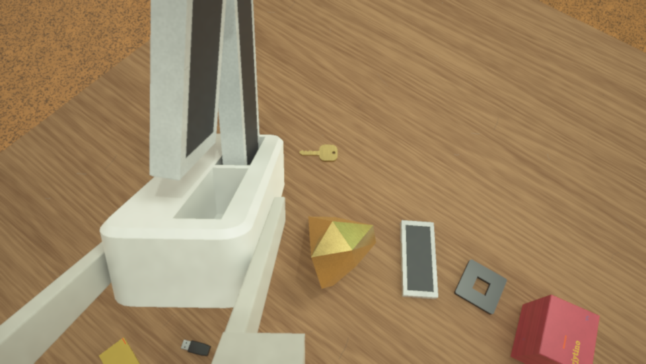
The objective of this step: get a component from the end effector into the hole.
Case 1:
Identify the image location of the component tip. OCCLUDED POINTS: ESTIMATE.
[186, 158]

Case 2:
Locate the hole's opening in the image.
[216, 189]

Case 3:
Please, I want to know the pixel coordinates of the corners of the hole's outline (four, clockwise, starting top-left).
[212, 167], [248, 168], [221, 219], [172, 218]

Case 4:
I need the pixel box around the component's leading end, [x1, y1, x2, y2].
[152, 140, 213, 180]

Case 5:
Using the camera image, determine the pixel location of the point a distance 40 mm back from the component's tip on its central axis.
[193, 9]

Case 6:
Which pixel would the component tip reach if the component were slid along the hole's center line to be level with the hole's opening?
[190, 185]

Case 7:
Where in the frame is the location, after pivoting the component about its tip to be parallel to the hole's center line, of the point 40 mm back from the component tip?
[168, 7]

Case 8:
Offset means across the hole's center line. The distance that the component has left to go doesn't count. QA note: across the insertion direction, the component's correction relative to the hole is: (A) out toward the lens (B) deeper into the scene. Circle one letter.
A

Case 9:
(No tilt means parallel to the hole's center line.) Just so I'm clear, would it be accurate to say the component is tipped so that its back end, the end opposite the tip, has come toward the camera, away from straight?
Yes

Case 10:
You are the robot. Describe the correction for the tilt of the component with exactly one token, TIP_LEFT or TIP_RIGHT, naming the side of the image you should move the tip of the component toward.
TIP_RIGHT

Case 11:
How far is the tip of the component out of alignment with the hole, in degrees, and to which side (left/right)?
9 degrees, left
